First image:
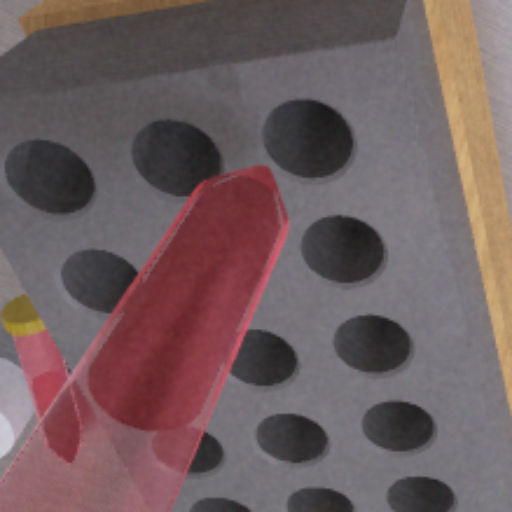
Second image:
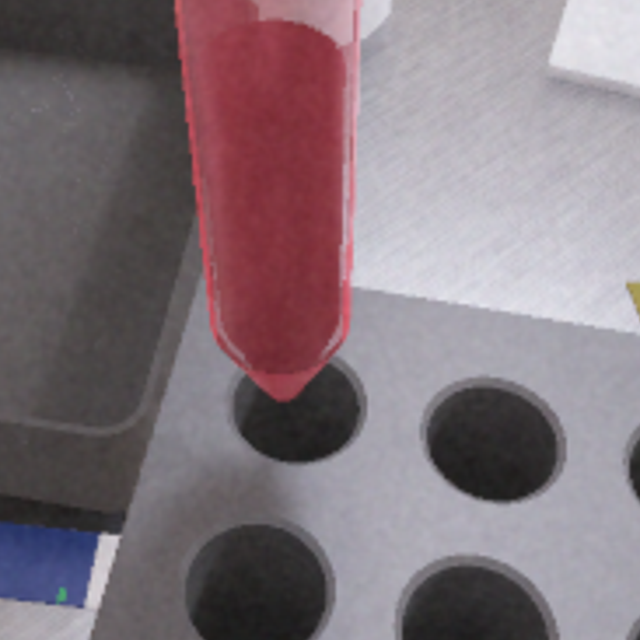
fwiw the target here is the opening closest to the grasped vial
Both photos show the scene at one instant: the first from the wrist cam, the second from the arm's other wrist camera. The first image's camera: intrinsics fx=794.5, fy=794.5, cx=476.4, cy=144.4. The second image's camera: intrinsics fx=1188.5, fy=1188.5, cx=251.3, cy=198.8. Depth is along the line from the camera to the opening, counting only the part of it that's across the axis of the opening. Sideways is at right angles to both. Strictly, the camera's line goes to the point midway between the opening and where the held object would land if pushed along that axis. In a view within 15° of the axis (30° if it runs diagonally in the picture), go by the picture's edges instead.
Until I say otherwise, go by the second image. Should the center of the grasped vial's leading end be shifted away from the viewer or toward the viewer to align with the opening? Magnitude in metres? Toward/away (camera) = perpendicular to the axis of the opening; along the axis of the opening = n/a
Away, 0.0065 m

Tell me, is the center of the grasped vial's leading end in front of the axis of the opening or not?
Yes

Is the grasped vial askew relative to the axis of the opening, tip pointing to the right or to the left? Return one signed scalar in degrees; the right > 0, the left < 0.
+2

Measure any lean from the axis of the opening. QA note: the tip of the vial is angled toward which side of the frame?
Right

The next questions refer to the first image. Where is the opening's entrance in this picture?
(306, 142)

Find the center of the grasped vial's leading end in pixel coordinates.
(261, 174)

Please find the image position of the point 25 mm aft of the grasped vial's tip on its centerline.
(226, 239)

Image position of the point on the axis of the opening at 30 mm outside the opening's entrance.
(276, 216)

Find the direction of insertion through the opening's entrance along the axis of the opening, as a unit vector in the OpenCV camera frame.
[0.01, -0.49, 0.87]

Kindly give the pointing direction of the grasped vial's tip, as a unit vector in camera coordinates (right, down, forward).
[0.02, -0.45, 0.89]

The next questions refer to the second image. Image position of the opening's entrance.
(295, 402)

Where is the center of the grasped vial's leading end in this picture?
(283, 387)

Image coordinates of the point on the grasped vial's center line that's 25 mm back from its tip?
(279, 283)

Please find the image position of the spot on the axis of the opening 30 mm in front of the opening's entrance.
(301, 290)

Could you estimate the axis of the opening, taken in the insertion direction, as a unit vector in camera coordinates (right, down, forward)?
[0.00, 0.67, 0.74]

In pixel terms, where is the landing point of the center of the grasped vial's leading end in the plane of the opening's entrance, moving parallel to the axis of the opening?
(281, 436)

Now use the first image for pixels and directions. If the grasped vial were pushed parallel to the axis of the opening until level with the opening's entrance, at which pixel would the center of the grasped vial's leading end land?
(277, 142)
